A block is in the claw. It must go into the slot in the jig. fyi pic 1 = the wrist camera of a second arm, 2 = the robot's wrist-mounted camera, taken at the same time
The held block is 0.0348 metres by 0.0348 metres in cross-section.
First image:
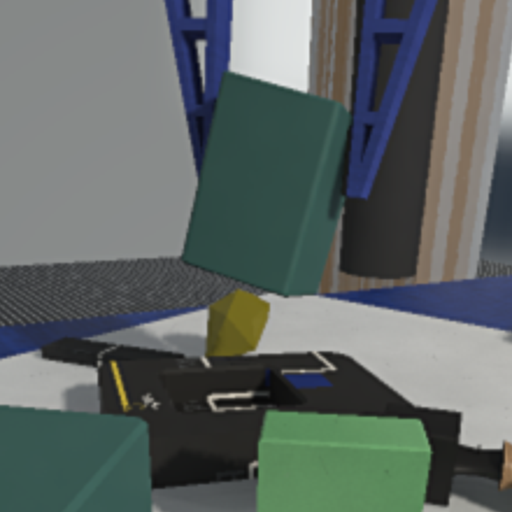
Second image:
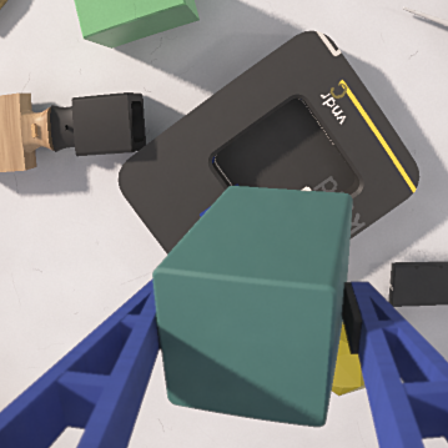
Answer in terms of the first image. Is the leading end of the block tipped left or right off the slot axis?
Left
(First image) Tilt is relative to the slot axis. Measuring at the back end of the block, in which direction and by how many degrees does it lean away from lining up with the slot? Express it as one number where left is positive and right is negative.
-14°
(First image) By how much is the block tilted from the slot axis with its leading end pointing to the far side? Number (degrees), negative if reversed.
-4
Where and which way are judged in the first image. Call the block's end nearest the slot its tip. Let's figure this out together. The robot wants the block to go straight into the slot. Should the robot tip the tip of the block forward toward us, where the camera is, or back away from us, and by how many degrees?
Back away from us, 4 degrees.
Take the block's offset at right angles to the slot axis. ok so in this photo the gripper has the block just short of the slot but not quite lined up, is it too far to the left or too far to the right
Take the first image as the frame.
too far to the right
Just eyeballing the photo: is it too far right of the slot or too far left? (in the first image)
It's too far right.
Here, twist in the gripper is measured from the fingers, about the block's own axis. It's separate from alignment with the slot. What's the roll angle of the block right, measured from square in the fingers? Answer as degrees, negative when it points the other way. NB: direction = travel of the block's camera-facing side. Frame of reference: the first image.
+1
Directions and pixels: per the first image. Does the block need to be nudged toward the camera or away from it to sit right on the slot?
Toward it
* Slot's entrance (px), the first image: x=229, y=386
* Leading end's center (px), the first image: x=252, y=279
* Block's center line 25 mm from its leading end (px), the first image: x=273, y=196
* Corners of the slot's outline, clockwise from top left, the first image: x=159, y=370, x=270, y=364, x=306, y=403, x=178, y=412
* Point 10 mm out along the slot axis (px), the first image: x=229, y=354
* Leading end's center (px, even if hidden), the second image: x=287, y=247
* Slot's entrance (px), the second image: x=286, y=173
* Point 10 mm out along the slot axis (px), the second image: x=287, y=177
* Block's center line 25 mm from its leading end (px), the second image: x=269, y=290
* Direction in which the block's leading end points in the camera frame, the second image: [0.23, -0.31, 0.92]
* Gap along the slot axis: 29.6 mm
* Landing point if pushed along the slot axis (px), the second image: x=285, y=223
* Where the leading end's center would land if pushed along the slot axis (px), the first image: x=250, y=370
